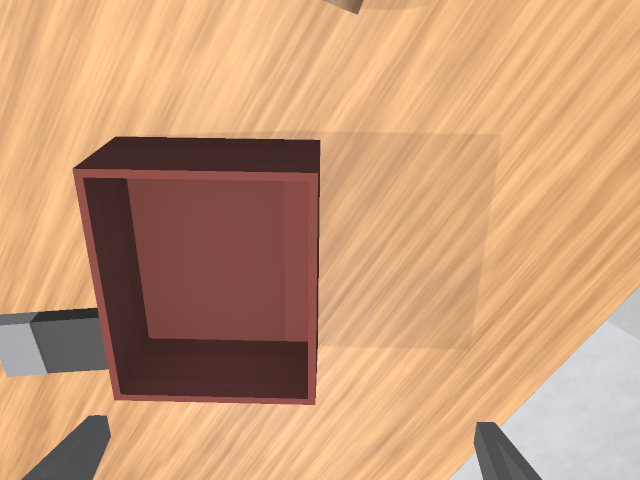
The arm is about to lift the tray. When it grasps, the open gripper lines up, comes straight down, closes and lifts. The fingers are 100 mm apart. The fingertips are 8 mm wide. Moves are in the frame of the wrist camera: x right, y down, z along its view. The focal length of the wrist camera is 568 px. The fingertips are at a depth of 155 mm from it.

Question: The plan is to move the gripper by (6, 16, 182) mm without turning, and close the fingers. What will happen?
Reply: A finger hits the tray on the way in.

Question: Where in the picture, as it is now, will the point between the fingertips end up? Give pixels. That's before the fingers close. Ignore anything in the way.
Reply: (317, 353)
